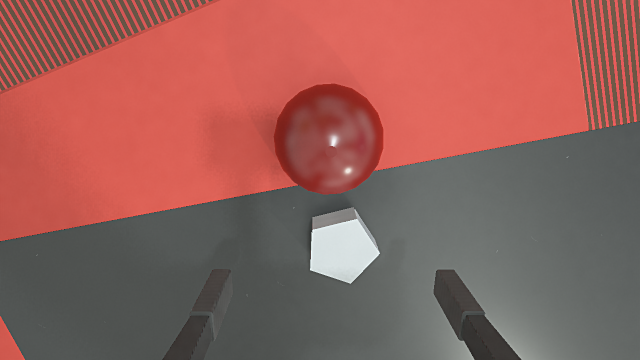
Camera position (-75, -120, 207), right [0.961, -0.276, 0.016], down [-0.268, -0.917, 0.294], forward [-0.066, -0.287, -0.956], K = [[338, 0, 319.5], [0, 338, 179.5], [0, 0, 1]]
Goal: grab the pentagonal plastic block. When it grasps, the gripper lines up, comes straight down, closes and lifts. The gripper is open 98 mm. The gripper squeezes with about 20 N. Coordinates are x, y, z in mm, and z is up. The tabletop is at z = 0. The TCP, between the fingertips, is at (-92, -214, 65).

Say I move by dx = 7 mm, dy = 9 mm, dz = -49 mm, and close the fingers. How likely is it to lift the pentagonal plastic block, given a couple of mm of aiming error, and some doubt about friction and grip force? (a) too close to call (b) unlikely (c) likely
a

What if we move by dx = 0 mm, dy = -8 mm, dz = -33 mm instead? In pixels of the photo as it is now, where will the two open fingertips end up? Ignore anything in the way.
(249, 260) and (417, 260)

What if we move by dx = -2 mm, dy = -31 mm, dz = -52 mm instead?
(264, 275) and (413, 275)

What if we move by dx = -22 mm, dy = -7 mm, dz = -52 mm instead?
(222, 252) and (375, 253)

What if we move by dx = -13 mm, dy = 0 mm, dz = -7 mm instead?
(210, 280) and (404, 280)

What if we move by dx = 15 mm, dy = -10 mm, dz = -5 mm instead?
(270, 285) and (463, 285)

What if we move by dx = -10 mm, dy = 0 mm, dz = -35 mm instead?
(230, 251) and (397, 251)
